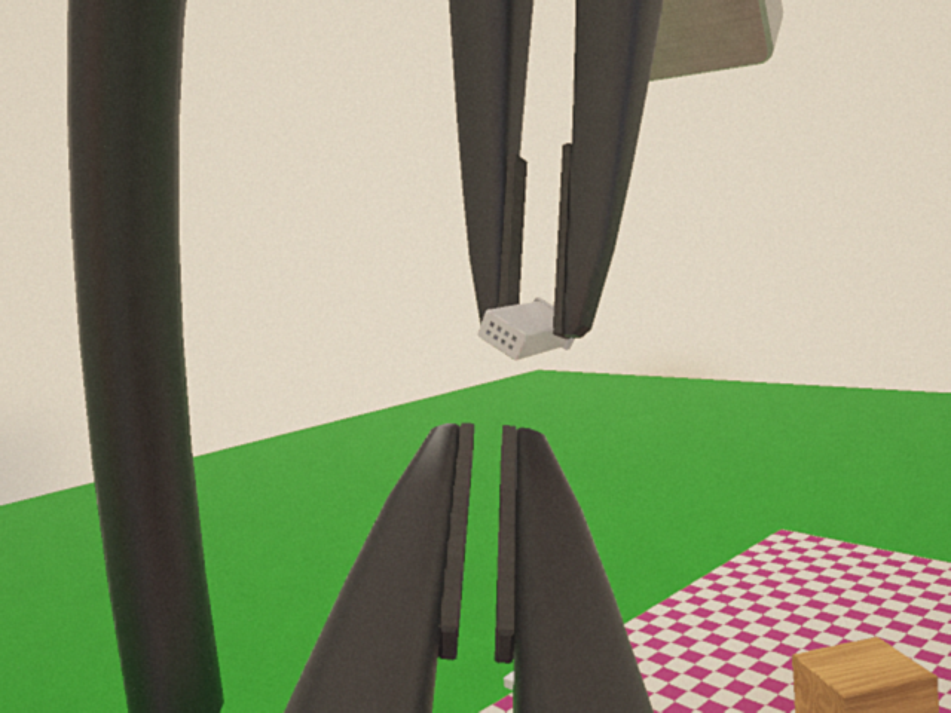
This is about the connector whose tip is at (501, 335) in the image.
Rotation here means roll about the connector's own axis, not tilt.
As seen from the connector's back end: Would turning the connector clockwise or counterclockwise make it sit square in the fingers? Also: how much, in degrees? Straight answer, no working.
clockwise, 32°
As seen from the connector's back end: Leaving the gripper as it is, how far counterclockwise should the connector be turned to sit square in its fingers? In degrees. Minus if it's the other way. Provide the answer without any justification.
-32
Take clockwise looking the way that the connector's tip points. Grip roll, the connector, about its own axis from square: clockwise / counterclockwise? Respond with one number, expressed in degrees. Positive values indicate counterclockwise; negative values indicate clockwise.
32
